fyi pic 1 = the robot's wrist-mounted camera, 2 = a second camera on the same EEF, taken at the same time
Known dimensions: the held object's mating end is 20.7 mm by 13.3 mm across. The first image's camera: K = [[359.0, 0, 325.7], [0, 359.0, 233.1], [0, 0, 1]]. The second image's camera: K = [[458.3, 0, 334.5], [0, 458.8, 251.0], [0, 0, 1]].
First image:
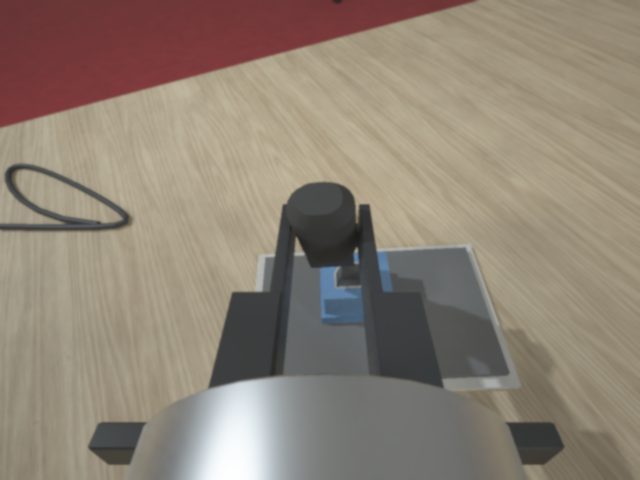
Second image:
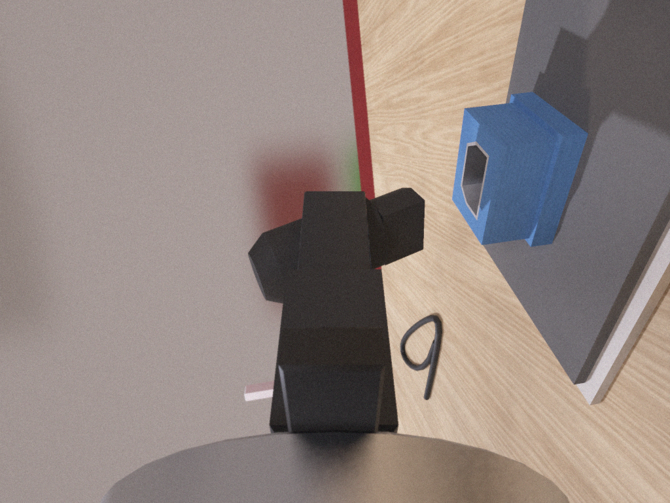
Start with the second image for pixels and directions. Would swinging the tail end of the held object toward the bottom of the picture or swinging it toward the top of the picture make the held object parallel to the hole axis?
Up
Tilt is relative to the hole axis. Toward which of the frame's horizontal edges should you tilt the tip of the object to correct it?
Toward the bottom edge
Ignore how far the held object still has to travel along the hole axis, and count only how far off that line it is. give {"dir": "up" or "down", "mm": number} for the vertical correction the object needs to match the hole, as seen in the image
{"dir": "up", "mm": 9.7}
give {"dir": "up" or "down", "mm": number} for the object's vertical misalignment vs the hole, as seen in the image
{"dir": "down", "mm": 9.7}
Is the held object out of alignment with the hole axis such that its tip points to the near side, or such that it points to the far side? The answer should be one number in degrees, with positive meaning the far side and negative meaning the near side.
10.6
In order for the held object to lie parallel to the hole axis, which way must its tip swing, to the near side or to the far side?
Near side
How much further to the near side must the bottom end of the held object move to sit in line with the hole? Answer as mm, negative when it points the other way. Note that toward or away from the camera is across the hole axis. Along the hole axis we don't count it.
7.1
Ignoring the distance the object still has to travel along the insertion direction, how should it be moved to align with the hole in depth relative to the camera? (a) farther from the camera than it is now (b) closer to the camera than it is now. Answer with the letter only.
b
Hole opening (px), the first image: [356, 274]
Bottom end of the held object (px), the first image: [332, 254]
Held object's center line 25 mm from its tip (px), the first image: [327, 233]
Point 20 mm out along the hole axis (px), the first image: [357, 251]
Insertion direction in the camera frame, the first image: [0.04, 0.63, 0.77]
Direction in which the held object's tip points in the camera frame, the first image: [0.10, 0.39, 0.91]
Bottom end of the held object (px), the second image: [413, 214]
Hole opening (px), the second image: [473, 177]
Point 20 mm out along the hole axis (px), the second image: [412, 184]
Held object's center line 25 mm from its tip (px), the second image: [346, 241]
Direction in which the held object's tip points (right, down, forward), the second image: [0.90, -0.36, 0.24]
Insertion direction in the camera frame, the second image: [0.99, -0.14, 0.09]
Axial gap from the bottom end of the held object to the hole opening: 18.8 mm
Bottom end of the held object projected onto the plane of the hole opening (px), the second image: [467, 207]
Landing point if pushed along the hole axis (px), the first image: [333, 275]
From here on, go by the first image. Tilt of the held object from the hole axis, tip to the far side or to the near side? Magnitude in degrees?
16.0° to the far side
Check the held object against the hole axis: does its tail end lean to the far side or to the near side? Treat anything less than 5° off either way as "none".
Near side
